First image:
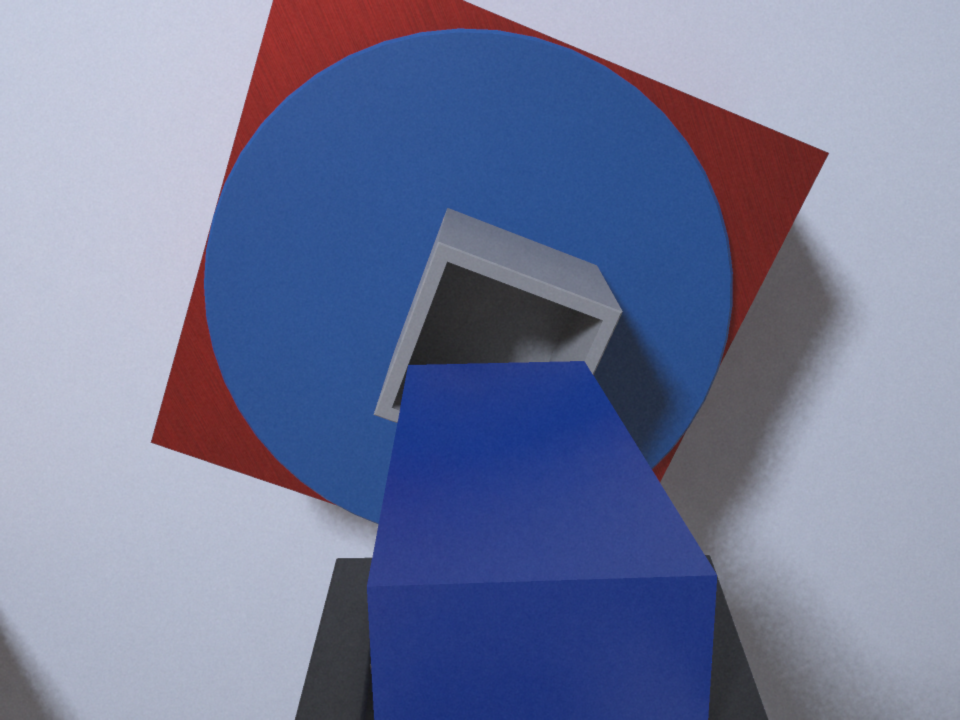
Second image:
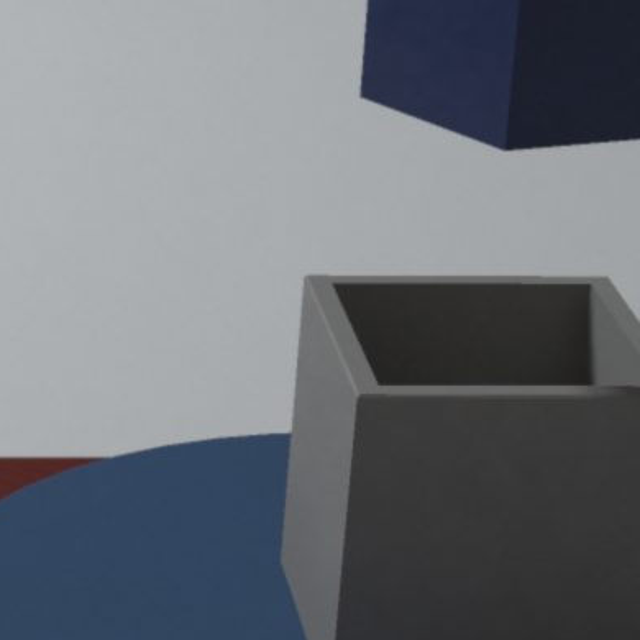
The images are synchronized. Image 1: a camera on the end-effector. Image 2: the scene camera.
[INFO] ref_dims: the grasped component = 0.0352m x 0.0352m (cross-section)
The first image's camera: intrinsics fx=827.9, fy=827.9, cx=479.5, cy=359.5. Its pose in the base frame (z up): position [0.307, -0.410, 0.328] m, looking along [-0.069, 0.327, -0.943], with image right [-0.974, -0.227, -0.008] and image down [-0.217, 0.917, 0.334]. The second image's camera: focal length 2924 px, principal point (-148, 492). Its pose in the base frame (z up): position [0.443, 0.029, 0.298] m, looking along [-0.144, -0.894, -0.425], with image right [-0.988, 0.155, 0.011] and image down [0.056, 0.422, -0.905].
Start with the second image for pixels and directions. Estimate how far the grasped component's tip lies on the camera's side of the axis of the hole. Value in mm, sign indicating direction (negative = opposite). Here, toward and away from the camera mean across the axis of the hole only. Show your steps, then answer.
The second image: tip at (537, 114), hole at (489, 332)
The first image: tip at (497, 446), hole at (495, 364)
Let g be the gap along the axis, d the offset away from the second image's camera, and s the offset to the right in the second image
s ≈ 3.2 mm
In the second image it looks 30.5 mm out along the axis: 0.93 g + 0.36 d = 30.5
In the first image it looks 16.6 mm out along the axis: 0.34 g - 0.75 d + 0.57 s = 16.6
Solving: g = 34.4 mm, d = -4.1 mm
Answer: 4.1

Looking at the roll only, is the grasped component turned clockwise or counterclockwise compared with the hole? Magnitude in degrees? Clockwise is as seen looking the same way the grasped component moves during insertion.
counterclockwise, 22 degrees

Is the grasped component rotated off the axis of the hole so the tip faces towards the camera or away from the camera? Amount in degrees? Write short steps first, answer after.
Tip at (537, 114)
10 mm back along its center line: (544, 42)
If it were straight, that would be at (545, 44)
The difference has a component of 1.9 px away from the camera
At about 2.02 px/mm, that's 1.9 / 2.02 = 0.9 mm
Its rear end leans asin(0.9 / 10) = 5° that way, so its tip points towards the camera
Answer: towards, 5 degrees

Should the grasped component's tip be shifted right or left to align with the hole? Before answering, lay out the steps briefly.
Tip at (537, 114), hole at (489, 332)
Gap along the axis ≈ 34.4 mm
Pushed straight in, it lands at (510, 345)
Its miss has a component of 22.5 px right
Scale that way ≈ 7.1 px/mm
Offset = 22.5 / 7.1 = 3.2 mm
Answer: left
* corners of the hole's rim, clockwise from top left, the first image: (447, 261), (603, 320), (539, 460), (391, 407)
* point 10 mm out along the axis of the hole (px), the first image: (495, 379)
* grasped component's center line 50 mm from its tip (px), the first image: (516, 566)
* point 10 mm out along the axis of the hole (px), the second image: (496, 267)
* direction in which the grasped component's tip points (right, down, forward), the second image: [-0.02, 0.94, 0.34]
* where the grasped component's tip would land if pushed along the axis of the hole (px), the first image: (495, 385)

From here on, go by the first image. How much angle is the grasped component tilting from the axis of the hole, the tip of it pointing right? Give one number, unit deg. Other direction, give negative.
-3

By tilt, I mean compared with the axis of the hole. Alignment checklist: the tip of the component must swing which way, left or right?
right
